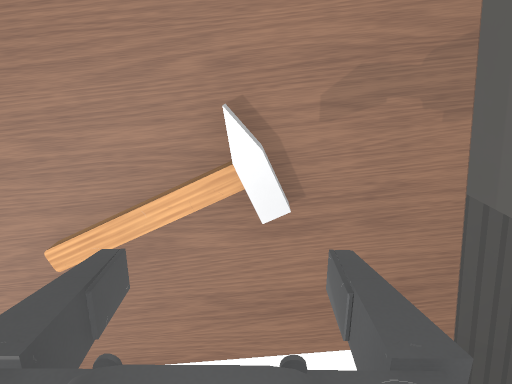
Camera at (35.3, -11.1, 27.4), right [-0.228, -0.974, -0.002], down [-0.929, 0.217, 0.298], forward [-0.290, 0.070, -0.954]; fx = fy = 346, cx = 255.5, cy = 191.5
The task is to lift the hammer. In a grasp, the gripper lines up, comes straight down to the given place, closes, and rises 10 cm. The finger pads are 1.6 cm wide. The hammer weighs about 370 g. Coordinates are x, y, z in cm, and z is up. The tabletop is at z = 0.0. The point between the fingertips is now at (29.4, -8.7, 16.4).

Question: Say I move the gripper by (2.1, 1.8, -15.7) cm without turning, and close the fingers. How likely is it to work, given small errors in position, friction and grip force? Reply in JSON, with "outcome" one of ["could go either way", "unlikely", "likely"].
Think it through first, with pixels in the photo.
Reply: Open fingertips: (168, 146) and (260, 147)
Their height above the table: 0.8 cm
Way in: a finger hits the hammer at (262, 161).
Answer: {"outcome": "unlikely"}

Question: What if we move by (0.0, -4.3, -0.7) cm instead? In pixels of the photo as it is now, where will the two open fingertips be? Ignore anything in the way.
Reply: (245, 235) and (438, 236)

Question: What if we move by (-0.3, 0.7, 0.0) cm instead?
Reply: (114, 279) and (310, 280)

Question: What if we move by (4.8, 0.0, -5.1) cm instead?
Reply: (132, 120) and (287, 121)

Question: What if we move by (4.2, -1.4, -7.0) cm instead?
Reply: (174, 122) and (313, 122)

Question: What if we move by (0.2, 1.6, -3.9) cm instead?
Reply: (123, 229) and (275, 230)

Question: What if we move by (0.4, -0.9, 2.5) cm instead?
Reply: (122, 295) and (372, 297)

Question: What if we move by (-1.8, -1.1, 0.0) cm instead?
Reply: (172, 304) and (364, 306)
